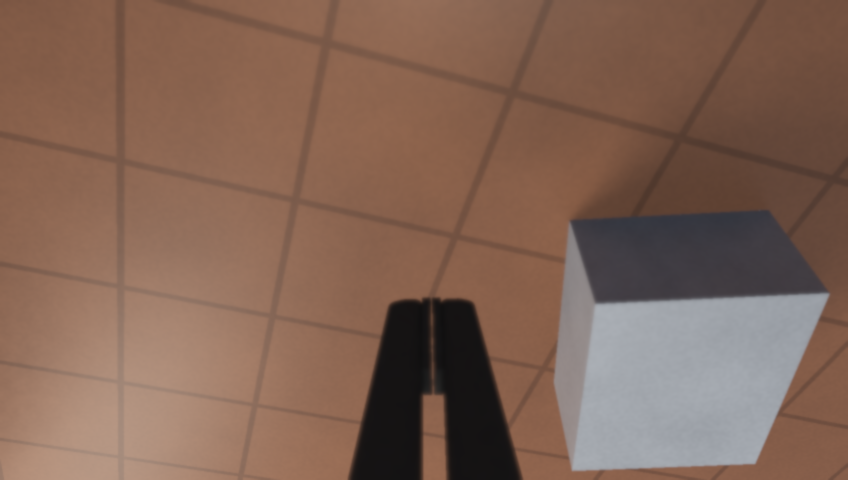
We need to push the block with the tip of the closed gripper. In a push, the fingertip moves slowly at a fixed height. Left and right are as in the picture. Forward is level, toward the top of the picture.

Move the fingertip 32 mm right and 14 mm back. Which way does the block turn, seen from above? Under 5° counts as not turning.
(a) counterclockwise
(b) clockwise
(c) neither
c
